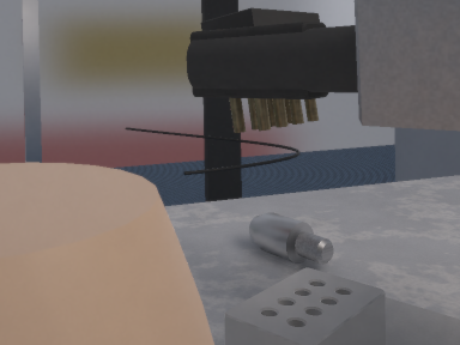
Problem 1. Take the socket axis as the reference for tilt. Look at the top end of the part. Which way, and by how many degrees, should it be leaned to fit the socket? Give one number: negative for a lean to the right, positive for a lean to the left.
-8°
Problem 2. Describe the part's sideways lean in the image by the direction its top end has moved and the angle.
Left, 8°
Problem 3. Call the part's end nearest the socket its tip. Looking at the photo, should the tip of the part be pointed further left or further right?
It should be pointed further left.
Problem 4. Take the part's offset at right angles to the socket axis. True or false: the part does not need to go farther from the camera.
True
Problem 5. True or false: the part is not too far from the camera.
False
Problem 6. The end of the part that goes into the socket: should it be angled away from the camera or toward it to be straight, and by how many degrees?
Away from the camera, 5°
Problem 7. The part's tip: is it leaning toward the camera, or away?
toward
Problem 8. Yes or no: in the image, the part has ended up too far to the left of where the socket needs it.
Yes
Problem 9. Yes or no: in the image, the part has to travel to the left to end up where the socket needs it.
No
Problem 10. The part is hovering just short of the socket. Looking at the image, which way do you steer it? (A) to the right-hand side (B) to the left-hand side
A
